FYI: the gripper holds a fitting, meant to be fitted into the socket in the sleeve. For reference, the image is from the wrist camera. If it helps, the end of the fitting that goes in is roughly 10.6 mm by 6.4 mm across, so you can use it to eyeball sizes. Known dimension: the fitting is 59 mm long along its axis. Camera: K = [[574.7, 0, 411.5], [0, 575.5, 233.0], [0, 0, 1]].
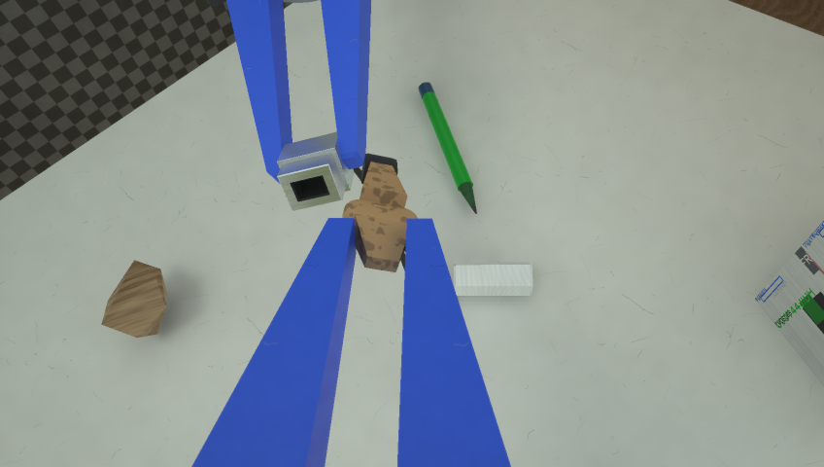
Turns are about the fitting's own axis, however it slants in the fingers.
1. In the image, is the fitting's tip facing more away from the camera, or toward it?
away
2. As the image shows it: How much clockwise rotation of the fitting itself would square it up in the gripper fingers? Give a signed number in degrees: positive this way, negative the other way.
-14.3
